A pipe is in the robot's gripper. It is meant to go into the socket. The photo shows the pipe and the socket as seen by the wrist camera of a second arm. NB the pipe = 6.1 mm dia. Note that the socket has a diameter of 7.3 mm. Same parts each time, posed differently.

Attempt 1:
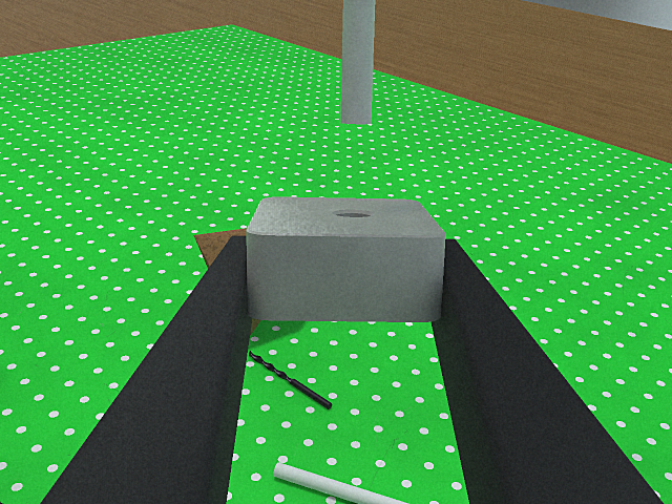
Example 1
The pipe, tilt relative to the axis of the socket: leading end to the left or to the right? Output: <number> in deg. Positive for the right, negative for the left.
0
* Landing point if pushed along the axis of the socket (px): (353,213)
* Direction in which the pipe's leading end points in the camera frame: [-0.02, 0.97, 0.23]

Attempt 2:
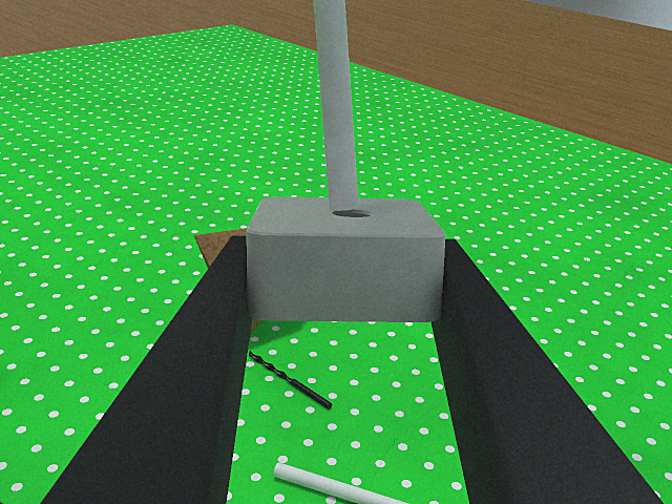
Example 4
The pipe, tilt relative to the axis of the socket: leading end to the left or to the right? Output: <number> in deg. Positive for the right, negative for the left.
5
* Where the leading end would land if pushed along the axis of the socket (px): (343,211)
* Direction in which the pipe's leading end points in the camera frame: [0.07, 0.97, 0.25]

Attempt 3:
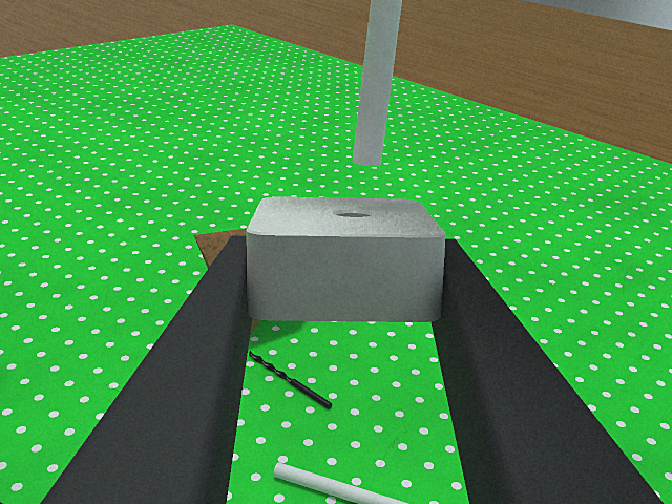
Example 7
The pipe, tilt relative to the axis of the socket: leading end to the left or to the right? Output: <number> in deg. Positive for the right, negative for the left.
-5
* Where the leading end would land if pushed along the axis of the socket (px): (365,208)
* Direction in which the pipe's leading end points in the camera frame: [-0.11, 0.95, 0.31]

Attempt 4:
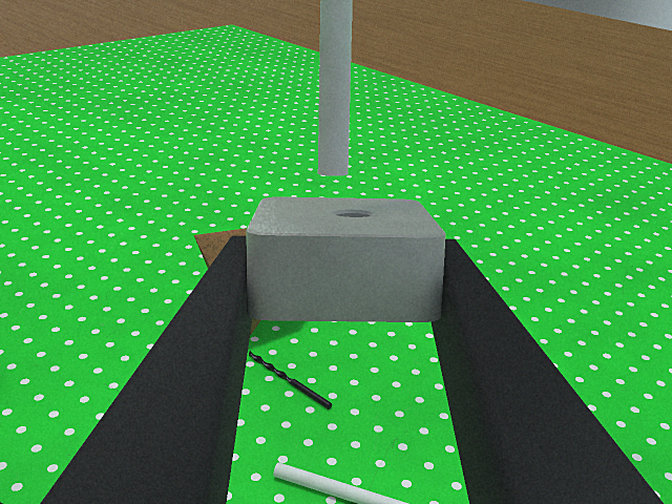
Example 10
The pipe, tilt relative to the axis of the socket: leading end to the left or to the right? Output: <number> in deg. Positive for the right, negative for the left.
0
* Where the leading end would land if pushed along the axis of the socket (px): (332,212)
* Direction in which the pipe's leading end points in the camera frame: [-0.02, 0.97, 0.23]

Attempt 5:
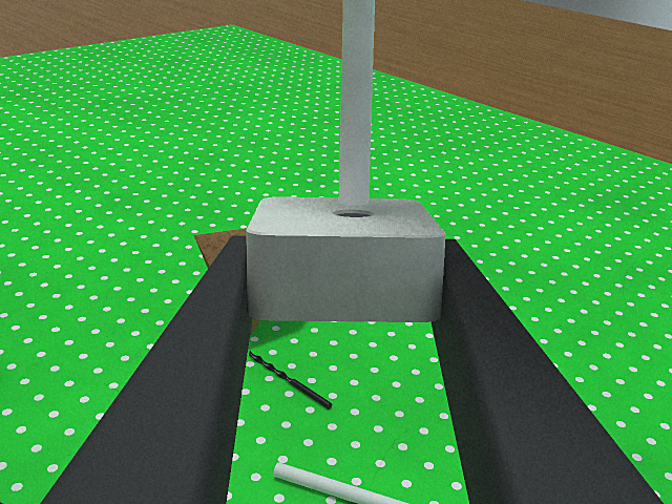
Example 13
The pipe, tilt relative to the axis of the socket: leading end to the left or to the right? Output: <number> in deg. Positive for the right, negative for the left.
0
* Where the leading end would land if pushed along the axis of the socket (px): (353,213)
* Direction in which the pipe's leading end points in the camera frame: [-0.02, 0.97, 0.23]

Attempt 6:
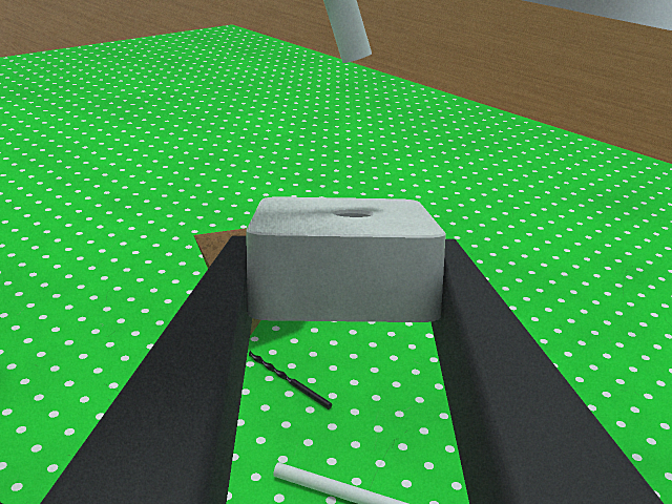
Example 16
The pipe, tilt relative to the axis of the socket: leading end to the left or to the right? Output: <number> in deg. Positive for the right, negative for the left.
19
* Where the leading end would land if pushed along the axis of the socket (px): (353,210)
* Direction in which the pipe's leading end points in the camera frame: [0.30, 0.89, 0.34]

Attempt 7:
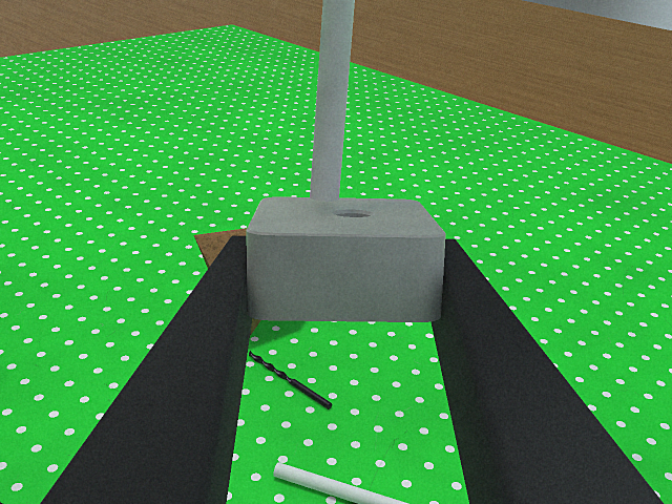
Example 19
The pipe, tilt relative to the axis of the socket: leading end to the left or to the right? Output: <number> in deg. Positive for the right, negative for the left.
-3
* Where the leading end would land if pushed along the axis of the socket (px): (324,210)
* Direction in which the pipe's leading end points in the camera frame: [-0.08, 0.96, 0.27]

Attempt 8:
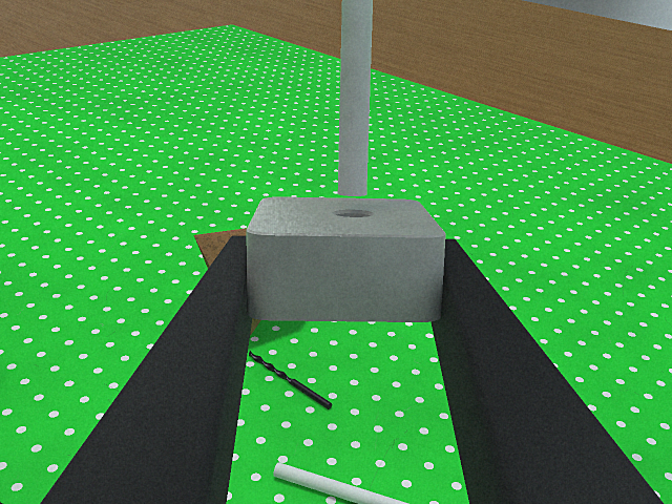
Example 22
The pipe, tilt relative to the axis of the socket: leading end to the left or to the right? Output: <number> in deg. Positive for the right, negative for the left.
0
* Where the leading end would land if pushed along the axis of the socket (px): (351,208)
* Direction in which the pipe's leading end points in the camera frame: [-0.02, 0.97, 0.23]
